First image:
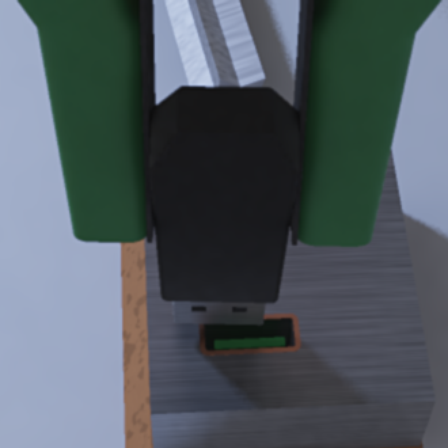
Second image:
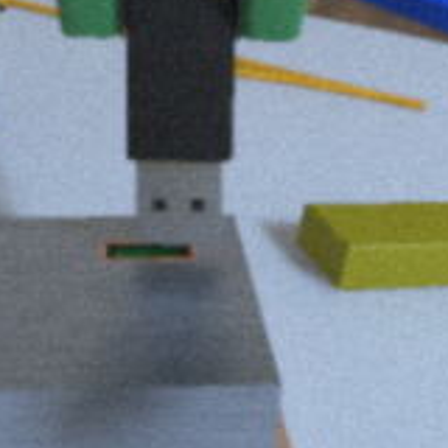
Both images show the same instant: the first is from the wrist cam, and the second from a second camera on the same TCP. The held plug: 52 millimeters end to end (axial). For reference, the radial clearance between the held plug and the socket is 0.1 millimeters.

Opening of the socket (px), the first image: (249, 334)
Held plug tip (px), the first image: (218, 308)
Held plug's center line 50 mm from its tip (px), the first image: (225, 118)
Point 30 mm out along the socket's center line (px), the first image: (257, 194)
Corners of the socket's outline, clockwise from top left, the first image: (203, 321), (292, 317), (295, 347), (205, 351)
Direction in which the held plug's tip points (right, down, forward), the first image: [0.00, 0.31, 0.95]
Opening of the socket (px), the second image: (148, 250)
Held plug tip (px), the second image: (178, 240)
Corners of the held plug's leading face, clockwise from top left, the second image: (136, 236), (220, 237), (221, 245), (135, 244)
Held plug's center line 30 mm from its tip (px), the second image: (180, 26)
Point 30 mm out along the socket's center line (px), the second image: (150, 49)
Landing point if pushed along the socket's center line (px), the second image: (178, 258)
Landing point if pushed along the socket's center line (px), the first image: (218, 320)
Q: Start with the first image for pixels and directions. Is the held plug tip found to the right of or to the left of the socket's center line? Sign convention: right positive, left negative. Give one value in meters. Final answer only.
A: -0.0043
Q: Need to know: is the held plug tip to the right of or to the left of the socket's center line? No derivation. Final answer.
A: Left
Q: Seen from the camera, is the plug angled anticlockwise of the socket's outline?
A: No
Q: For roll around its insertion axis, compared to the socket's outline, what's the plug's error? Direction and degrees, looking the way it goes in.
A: Clockwise 4.3°
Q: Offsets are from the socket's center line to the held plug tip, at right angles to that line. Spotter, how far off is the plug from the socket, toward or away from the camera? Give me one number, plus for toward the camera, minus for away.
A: -2.1 mm
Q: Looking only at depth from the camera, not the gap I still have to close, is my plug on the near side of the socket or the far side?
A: It's on the far side.
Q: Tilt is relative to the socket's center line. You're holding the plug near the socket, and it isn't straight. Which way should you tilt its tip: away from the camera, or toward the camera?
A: toward
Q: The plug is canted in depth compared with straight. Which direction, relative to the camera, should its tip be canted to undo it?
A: Toward the camera
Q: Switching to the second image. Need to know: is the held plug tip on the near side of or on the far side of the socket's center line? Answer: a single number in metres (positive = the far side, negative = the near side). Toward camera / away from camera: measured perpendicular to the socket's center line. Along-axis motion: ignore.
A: -0.0022
